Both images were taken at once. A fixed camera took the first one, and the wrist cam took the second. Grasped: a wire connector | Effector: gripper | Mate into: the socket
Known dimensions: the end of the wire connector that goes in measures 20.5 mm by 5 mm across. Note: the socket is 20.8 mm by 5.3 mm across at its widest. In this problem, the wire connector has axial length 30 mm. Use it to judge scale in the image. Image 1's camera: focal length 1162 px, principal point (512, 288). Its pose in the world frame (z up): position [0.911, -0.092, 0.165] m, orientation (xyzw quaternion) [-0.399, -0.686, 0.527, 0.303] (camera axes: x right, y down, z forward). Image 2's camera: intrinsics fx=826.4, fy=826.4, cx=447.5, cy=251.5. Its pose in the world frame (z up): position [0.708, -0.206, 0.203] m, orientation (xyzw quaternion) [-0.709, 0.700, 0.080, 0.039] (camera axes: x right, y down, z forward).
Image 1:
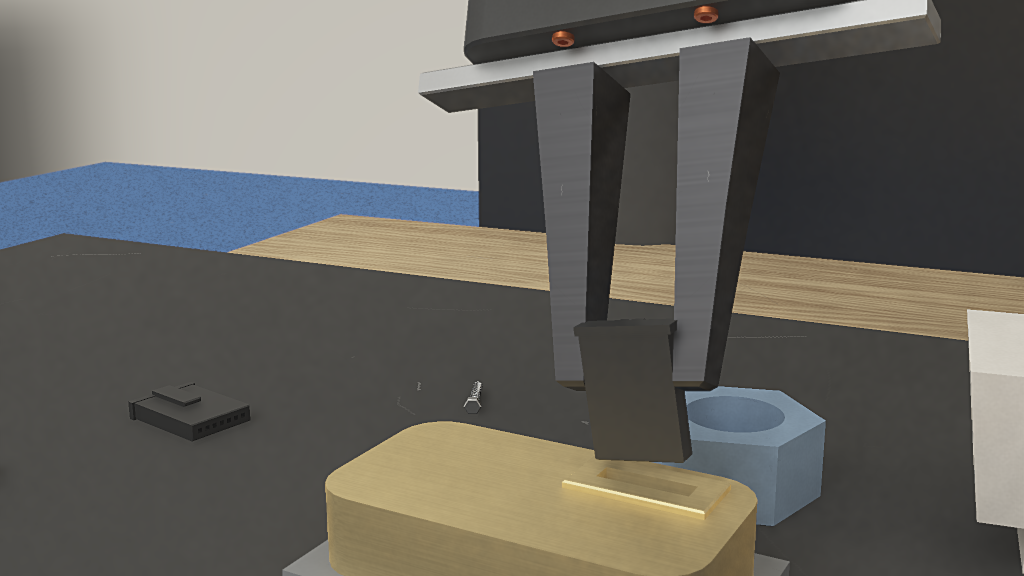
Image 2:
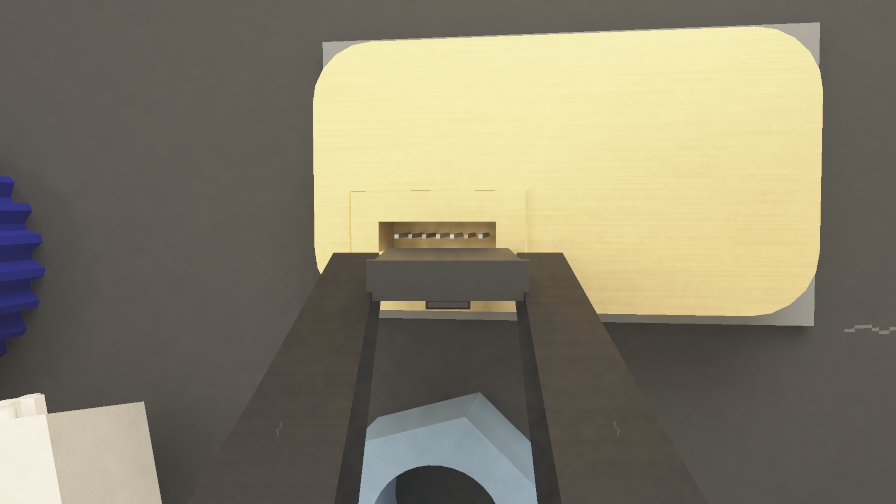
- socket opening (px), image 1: (646, 481)
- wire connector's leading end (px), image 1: (643, 457)
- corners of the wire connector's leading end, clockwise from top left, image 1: (595, 460), (605, 452), (692, 455), (684, 463)
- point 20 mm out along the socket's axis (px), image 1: (648, 391)
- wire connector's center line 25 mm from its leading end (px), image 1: (628, 344)
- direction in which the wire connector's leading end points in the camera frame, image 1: [0.14, 0.98, 0.17]
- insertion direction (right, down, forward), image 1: [0.01, 0.97, 0.26]
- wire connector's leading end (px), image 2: (447, 262)
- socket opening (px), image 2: (436, 236)
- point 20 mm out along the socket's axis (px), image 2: (412, 241)
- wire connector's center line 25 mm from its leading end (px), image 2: (447, 277)
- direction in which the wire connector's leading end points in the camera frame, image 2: [0.00, -0.07, 1.00]
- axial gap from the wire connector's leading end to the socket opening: 0.0032 m
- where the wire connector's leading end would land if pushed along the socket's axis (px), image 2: (451, 261)
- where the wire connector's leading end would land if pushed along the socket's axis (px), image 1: (643, 471)

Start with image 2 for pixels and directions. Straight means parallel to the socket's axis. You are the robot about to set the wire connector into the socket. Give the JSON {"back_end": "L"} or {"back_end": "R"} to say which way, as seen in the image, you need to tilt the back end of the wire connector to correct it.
{"back_end": "L"}

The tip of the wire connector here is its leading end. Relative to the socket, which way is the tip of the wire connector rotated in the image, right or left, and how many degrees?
Left, 10 degrees

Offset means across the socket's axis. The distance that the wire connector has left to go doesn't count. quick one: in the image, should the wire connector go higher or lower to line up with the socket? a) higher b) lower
a

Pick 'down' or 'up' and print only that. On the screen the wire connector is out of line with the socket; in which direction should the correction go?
up

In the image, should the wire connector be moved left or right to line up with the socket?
Left

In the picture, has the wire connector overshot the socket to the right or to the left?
It has overshot to the right.

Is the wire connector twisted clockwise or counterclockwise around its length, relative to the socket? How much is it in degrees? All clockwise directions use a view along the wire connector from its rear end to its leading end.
0°

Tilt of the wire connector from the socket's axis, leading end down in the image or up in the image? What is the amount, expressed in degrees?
up, 1°

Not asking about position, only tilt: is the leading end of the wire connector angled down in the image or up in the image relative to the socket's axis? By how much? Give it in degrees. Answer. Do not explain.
up, 1°

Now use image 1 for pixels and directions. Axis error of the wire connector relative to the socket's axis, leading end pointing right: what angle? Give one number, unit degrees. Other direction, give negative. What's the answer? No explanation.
9

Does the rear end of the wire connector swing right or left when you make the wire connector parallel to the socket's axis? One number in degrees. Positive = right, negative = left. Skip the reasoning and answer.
9

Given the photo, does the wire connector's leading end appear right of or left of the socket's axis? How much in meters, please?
left, 0.0008 m

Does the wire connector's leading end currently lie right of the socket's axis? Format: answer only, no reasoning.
no
